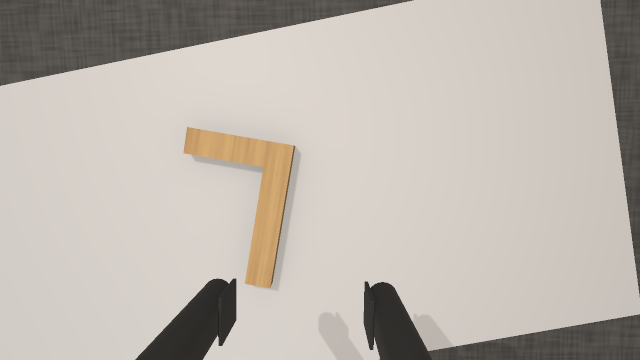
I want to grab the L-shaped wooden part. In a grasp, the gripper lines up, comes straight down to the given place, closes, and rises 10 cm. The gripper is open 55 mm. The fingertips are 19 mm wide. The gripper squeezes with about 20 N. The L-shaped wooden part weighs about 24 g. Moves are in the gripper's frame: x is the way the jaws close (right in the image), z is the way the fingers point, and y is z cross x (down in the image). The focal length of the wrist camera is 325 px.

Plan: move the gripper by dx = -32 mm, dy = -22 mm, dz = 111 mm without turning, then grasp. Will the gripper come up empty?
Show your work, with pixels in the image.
Open fingertips: (233, 207) and (305, 208)
Their height above the table: 6 mm
Way in: clear.
The fingers overlap it by 6 mm from their tips.
Width at the pads: 22 mm
Once gripped, the pads press on it head-on.
Weight: about 24 g
Center of mass: (255, 190), 18 mm horizontally from the middle of where it's gripped
The pads can hold that.
Answer: No

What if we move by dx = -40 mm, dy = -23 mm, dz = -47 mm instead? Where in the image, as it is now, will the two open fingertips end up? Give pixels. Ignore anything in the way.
(52, 288) and (243, 293)

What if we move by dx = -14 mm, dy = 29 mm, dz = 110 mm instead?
(257, 273) and (328, 275)

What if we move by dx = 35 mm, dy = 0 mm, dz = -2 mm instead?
(316, 302) and (446, 305)

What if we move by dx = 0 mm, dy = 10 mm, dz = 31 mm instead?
(252, 292) and (356, 294)
